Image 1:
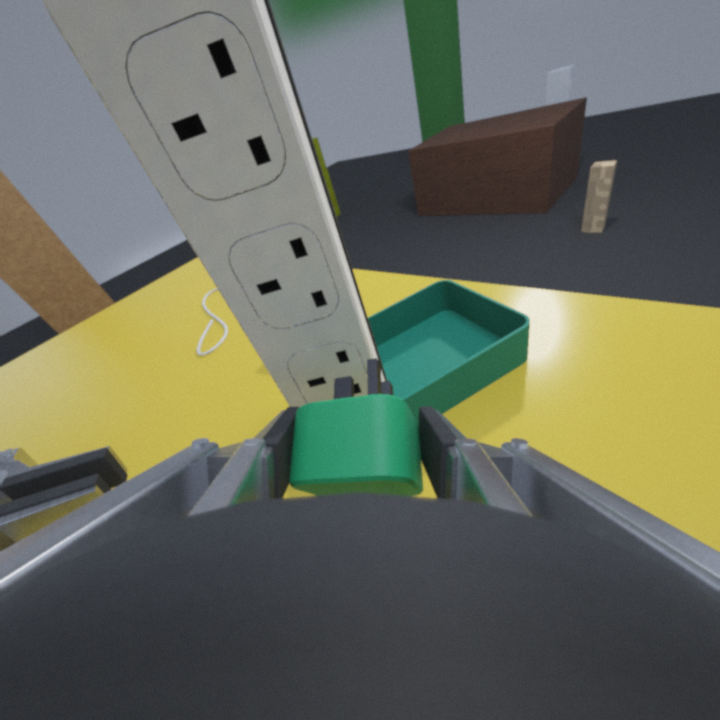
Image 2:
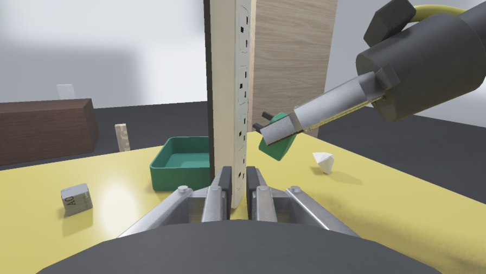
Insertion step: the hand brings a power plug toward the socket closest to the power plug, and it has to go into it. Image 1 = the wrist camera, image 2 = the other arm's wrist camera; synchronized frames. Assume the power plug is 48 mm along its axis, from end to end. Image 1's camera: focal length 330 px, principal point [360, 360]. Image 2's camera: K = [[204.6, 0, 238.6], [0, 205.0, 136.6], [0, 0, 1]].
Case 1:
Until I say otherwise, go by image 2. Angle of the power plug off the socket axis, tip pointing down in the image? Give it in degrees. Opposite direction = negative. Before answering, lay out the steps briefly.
Tip at [256, 123]
30 mm back along its center line: [277, 134]
If it were straight, that would be at [281, 125]
The difference has a component of 9.7 px down in the image
At about 0.84 px/mm, that's 9.7 / 0.84 = 11.5 mm
Its tail end leans asin(11.5 / 30) = 23° that way, so its tip points up in the image
So: -23

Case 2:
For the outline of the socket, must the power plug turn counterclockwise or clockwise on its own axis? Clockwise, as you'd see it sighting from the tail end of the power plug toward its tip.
clockwise

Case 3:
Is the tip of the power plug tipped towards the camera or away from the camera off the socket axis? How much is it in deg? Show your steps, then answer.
If it were straight, the power plug would be seen about 78° from end-on
It's seen about 75° from end-on
Its tail end leans 78 - 75 = 3° towards the camera, so its tip points away from the camera
So: away, 3°

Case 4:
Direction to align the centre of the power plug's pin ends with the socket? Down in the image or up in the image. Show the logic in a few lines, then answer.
Tip at [256, 123], socket at [242, 131]
Gap along the axis ≈ 13.3 mm
Pushed straight in, it lands at [246, 122]
Its miss has a component of 10.3 px up in the image
Scale that way ≈ 0.82 px/mm
Offset = 10.3 / 0.82 = 12.6 mm
So: down

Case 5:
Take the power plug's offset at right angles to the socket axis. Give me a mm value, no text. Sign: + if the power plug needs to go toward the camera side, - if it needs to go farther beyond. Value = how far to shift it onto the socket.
13.2

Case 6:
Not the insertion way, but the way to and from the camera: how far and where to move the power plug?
13.2 mm closer to the camera
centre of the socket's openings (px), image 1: [330, 378]
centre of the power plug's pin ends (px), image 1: [360, 376]
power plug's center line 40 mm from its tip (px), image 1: [360, 469]
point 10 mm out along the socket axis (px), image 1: [331, 392]
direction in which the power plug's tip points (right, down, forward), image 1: [0.00, -0.87, 0.48]
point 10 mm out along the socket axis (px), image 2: [250, 132]
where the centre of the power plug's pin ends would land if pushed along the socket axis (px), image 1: [358, 357]

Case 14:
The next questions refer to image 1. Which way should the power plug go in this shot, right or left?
It should go left.

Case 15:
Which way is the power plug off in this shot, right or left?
It's off to the right.

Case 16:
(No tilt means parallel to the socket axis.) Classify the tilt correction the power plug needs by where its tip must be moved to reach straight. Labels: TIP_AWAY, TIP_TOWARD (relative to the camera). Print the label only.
TIP_AWAY

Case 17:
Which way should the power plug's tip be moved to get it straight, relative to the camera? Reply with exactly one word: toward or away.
away
